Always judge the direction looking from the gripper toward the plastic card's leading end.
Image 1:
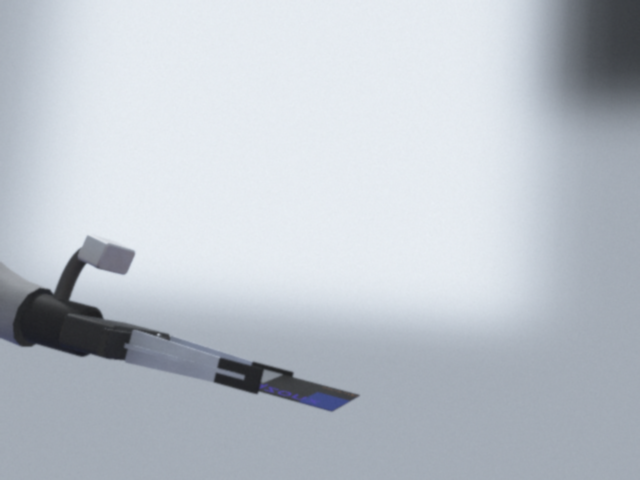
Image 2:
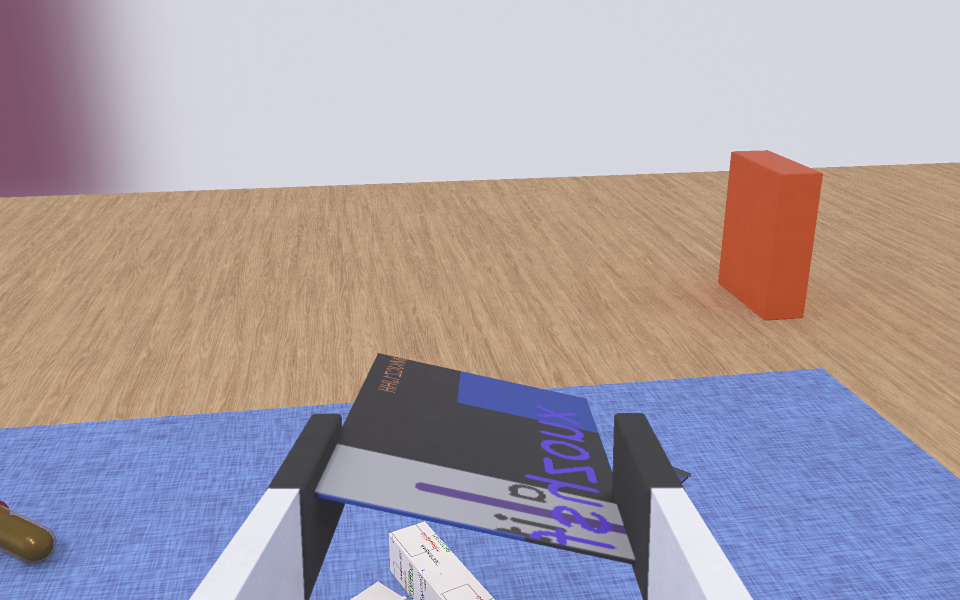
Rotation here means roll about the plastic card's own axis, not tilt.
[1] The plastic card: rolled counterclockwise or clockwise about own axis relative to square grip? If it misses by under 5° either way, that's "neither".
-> Clockwise
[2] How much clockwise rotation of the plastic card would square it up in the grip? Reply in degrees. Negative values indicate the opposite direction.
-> -13
